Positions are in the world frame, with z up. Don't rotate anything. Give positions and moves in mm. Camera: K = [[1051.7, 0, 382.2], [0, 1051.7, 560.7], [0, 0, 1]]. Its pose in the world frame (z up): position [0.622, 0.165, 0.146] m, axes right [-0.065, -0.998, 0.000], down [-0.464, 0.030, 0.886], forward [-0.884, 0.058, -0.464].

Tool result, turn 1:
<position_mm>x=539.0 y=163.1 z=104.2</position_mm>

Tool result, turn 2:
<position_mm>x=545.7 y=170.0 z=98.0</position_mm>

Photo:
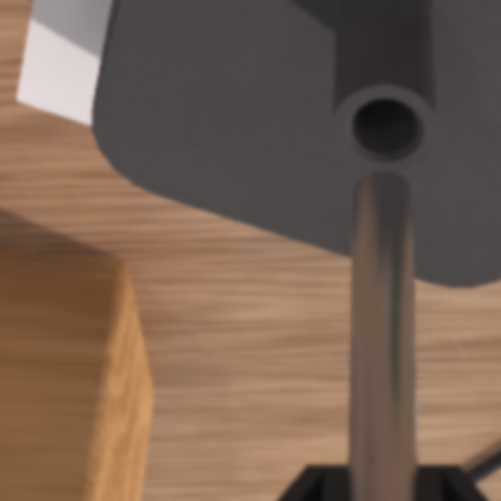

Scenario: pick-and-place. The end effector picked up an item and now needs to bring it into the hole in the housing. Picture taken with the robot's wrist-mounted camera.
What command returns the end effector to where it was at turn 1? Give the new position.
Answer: x=539.0 y=163.1 z=104.2
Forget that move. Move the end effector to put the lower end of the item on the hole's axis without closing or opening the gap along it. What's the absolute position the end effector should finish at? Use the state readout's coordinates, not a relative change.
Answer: x=546.0 y=169.8 z=98.0
